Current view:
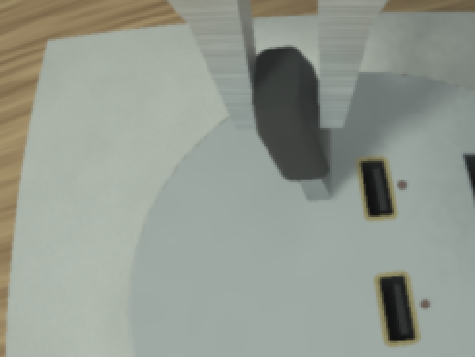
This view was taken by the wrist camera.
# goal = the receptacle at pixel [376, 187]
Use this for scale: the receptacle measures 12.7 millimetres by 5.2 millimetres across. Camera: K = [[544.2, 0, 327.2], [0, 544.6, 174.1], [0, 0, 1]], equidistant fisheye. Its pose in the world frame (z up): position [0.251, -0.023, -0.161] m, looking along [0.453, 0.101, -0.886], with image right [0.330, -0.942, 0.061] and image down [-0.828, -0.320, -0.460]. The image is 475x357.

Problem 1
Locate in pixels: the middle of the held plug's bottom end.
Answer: (319, 173)

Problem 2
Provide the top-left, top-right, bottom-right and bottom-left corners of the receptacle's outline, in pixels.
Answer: (359, 161), (383, 159), (394, 215), (368, 217)

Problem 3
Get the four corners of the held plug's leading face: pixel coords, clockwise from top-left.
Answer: (309, 148), (330, 146), (330, 199), (308, 201)

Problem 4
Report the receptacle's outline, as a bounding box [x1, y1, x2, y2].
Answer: [359, 159, 394, 217]

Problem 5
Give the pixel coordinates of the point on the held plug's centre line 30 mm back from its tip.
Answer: (281, 87)

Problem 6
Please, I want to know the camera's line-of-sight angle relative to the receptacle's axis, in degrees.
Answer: 27°

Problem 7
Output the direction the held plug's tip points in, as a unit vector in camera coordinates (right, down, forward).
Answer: [0.18, 0.44, 0.88]

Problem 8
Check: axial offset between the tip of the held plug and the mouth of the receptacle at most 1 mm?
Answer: yes

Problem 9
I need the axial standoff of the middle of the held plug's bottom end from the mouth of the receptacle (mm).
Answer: 0.8 mm

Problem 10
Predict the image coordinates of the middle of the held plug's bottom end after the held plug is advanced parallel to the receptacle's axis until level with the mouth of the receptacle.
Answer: (319, 175)

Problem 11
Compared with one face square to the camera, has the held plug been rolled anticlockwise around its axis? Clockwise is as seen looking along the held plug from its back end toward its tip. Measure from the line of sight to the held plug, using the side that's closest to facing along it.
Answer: no

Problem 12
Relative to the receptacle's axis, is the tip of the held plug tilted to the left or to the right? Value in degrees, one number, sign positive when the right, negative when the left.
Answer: 14

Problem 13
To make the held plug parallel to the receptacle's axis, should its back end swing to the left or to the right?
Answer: right

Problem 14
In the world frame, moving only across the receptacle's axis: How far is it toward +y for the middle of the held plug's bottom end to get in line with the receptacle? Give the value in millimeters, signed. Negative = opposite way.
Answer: -11.7

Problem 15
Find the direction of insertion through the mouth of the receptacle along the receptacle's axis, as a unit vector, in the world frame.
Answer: [0.00, 0.00, -1.00]

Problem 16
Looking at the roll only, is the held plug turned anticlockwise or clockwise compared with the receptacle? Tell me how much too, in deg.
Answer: clockwise, 7°

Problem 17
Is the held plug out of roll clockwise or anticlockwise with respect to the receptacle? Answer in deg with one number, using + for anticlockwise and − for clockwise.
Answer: -7

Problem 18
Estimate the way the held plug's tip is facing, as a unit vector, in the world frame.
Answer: [0.10, -0.22, -0.97]

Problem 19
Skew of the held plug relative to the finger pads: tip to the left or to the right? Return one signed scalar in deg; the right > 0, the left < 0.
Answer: 11

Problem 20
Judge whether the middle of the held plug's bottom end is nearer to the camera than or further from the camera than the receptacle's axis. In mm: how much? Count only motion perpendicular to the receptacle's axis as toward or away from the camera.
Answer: further, 0.2 mm

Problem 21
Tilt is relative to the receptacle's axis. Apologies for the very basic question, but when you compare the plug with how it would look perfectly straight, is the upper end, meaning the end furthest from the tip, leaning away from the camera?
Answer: No

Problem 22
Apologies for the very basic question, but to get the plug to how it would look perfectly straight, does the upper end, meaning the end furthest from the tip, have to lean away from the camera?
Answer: Yes
